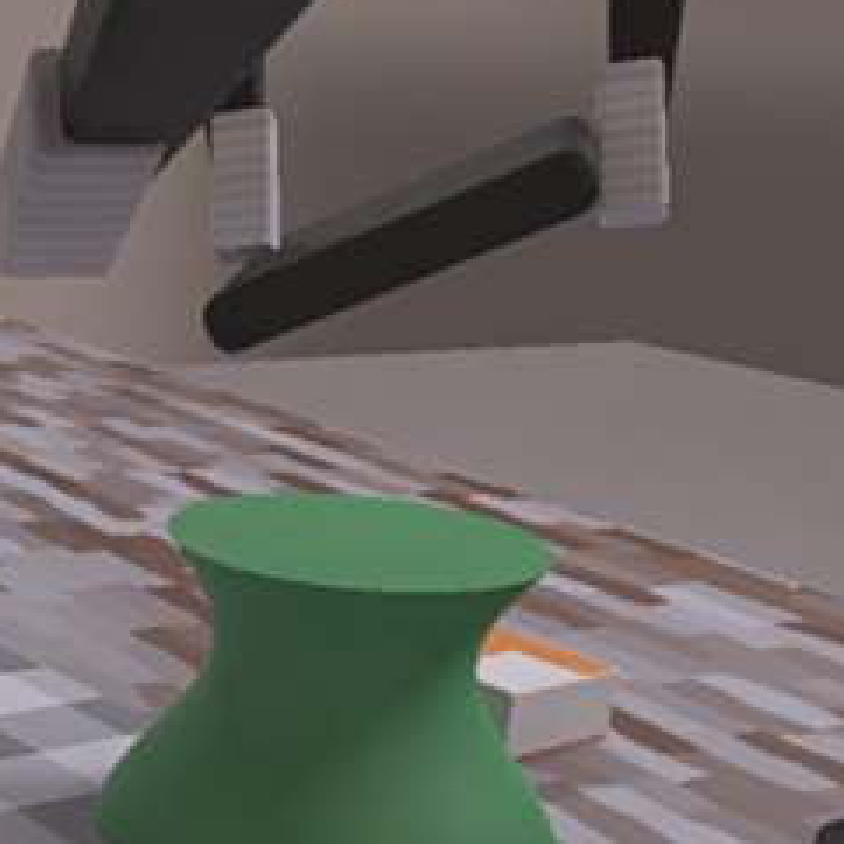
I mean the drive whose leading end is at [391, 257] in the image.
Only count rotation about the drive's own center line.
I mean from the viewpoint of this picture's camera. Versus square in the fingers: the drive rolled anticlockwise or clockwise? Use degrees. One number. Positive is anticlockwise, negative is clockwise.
18
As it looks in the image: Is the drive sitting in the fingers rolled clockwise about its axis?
no
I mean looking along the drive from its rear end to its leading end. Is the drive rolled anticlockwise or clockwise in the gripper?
clockwise
